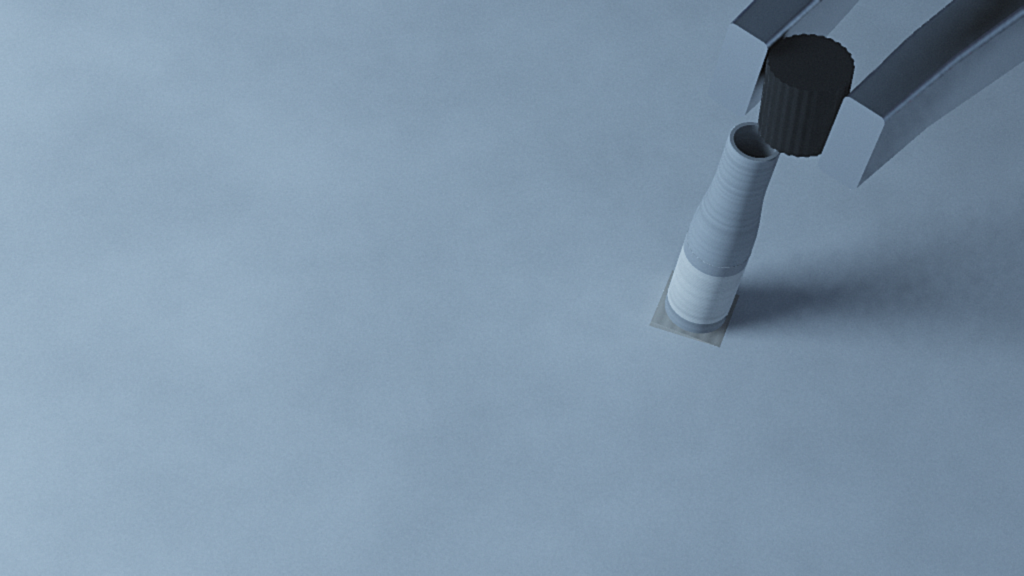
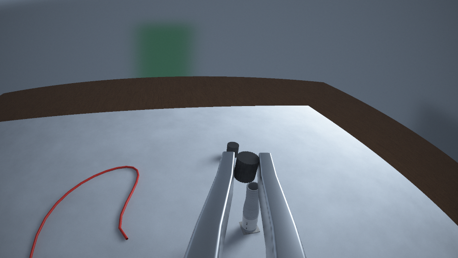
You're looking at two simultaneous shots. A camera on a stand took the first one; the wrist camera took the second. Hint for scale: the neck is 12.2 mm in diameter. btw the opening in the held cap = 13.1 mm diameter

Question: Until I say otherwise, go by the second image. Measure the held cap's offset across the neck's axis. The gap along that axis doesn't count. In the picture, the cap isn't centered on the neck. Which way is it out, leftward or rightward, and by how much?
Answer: Leftward, 9 mm
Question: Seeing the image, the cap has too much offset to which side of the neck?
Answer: The left
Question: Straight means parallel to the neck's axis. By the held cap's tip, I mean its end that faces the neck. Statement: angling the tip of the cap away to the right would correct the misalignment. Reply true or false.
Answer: true
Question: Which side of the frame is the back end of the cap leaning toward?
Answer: Right
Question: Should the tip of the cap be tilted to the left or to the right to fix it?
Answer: The tip should be tilted to the right.
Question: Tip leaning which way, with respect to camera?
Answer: Toward the camera.
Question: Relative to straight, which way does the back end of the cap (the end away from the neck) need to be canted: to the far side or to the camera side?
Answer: Camera side
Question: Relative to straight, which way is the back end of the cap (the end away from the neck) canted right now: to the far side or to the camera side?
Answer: Far side
